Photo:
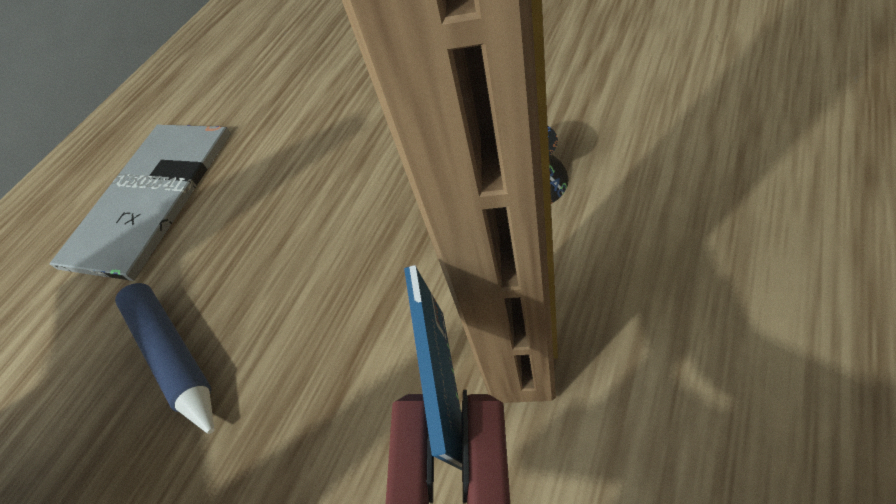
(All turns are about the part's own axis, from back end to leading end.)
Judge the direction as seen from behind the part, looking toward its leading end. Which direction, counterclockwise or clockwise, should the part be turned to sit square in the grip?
Clockwise

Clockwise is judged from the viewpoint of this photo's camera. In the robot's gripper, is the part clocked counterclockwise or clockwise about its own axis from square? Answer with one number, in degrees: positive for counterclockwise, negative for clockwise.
12

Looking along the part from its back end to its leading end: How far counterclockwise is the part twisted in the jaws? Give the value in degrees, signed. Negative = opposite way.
12
